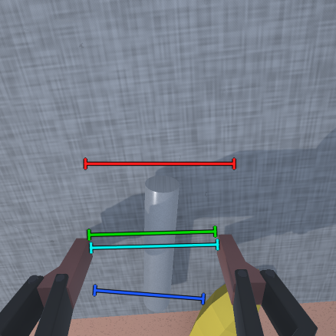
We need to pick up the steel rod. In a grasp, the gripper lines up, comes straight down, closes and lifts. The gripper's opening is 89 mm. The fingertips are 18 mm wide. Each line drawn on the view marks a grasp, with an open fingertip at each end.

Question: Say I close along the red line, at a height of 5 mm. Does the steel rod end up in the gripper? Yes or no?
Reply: No
